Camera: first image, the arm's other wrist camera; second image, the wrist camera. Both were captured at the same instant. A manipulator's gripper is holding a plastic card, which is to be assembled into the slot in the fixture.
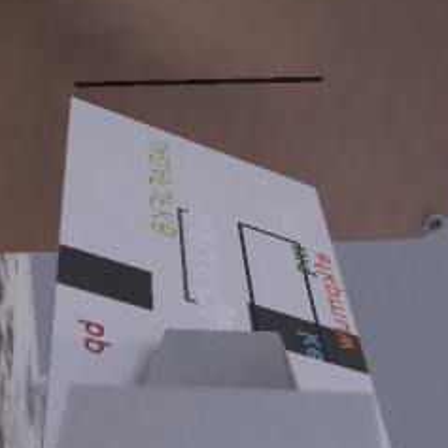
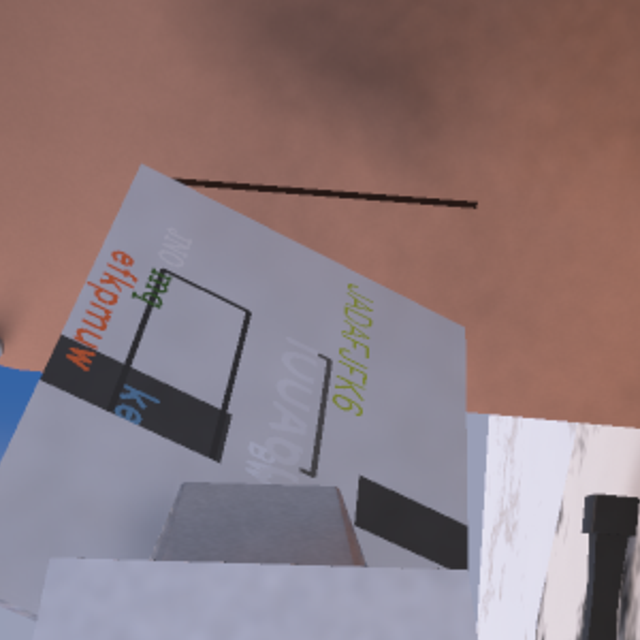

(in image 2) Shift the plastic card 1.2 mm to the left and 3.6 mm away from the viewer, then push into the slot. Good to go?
Not yet. Swing the plastic card's rear end 3 degrees away from the viewer, pivoting on its tip. Roll it 25 degrees anticlockwise, as seen from its rear end. Then make that move, and guide it straight in.

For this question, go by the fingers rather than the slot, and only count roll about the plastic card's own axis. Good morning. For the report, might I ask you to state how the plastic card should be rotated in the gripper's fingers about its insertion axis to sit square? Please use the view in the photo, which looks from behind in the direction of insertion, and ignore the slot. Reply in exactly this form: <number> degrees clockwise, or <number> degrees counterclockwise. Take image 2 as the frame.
25 degrees counterclockwise

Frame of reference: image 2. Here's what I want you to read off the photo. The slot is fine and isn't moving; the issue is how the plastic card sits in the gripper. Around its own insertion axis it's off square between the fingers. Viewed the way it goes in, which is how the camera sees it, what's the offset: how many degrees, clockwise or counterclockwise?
25 degrees clockwise
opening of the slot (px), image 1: (199, 81)
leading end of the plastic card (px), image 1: (199, 146)
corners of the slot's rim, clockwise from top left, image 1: (79, 81), (317, 76), (317, 82), (79, 87)
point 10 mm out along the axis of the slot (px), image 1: (202, 102)
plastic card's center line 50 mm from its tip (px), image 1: (219, 312)
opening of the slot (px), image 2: (309, 192)
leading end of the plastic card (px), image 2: (306, 249)
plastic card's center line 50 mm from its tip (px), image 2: (265, 457)
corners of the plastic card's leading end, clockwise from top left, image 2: (150, 167), (457, 323), (454, 327), (148, 172)
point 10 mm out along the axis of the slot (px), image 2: (303, 223)
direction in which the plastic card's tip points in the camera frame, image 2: [0.14, -0.64, 0.76]
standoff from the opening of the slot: 22.9 mm
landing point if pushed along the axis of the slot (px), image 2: (320, 173)
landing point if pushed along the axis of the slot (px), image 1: (191, 96)
